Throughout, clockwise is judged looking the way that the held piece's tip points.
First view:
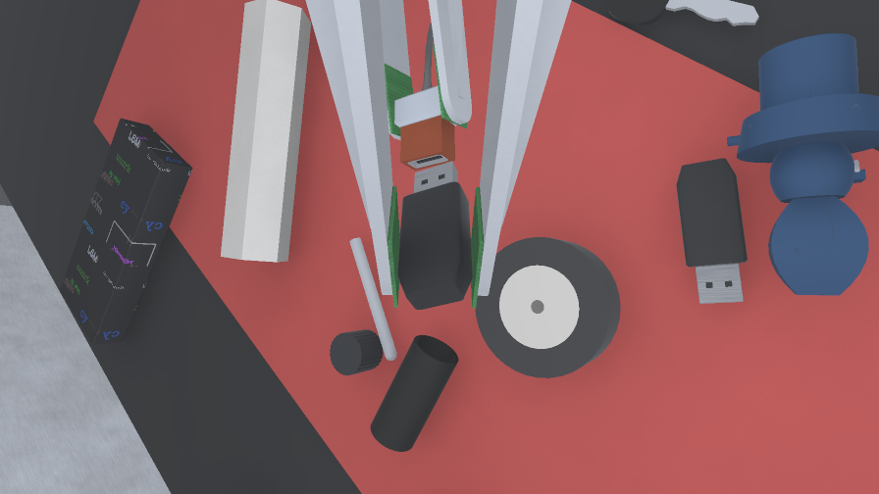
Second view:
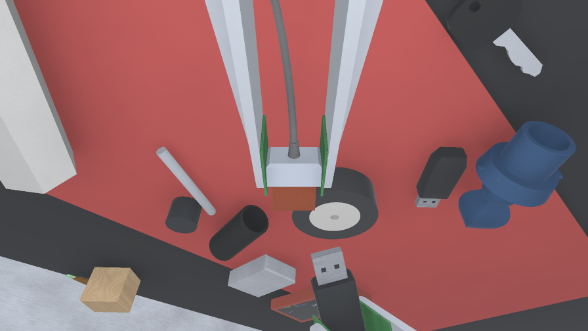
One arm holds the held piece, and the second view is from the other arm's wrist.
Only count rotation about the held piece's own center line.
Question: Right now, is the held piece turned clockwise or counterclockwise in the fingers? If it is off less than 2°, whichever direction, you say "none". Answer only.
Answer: counterclockwise

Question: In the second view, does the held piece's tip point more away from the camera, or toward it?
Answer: toward
